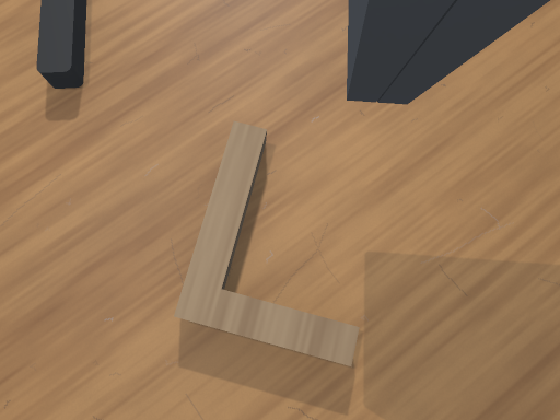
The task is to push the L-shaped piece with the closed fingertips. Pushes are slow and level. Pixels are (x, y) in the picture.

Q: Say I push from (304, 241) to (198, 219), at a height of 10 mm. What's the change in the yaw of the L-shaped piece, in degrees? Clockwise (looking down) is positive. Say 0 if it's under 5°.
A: -15
